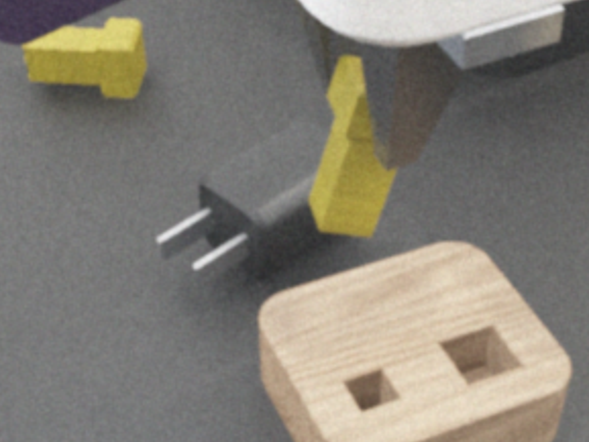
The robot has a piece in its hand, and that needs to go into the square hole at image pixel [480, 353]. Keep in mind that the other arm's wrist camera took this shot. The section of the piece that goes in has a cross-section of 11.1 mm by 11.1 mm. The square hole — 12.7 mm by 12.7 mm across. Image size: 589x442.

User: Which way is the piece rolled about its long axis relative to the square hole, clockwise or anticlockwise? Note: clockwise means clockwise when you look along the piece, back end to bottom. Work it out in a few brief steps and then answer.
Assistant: Across its bottom, its midline runs from (315, 216) to (362, 223)
Matched to the square hole, that would run from (317, 220) to (360, 219)
So it's rolled about 13° clockwise
=> clockwise
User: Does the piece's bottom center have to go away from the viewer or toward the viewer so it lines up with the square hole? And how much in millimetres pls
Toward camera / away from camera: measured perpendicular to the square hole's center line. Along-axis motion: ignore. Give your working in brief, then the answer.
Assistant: Bottom at (339, 219), square hole at (480, 353)
Gap along the axis ≈ 18.7 mm
Pushed straight in, it lands at (337, 286)
Its miss has a component of 54.9 px away from the viewer
Scale that way ≈ 3.4 px/mm
Offset = 54.9 / 3.4 = 16.1 mm
=> toward, 16.1 mm
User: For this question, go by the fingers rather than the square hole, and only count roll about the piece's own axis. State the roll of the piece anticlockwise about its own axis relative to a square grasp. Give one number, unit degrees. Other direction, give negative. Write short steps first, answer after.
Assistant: Across its bottom, its midline runs from (315, 216) to (362, 223)
Square in the fingers, that would run from (317, 220) to (360, 219)
So it's rolled about 14° clockwise
=> -14
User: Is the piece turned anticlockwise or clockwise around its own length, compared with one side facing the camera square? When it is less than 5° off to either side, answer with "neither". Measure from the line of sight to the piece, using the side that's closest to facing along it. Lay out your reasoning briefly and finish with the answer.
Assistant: Across its bottom, its midline runs from (315, 216) to (362, 223)
Square to the camera, that would run from (315, 211) to (362, 228)
So it's rolled about 23° anticlockwise
=> anticlockwise
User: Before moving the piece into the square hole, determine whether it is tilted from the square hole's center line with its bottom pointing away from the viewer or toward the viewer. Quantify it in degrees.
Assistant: toward, 12°
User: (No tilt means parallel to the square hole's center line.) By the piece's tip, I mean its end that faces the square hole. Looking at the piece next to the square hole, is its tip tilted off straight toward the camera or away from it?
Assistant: Its tip is tilted off toward the camera.
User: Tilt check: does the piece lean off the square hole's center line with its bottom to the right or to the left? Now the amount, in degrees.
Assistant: left, 15°
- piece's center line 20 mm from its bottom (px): (369, 133)
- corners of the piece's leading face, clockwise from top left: (310, 203), (356, 209), (368, 237), (320, 231)
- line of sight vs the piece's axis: 61°
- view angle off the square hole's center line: 43°
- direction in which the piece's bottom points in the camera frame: [-0.26, 0.75, 0.60]
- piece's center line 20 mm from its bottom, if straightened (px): (341, 139)
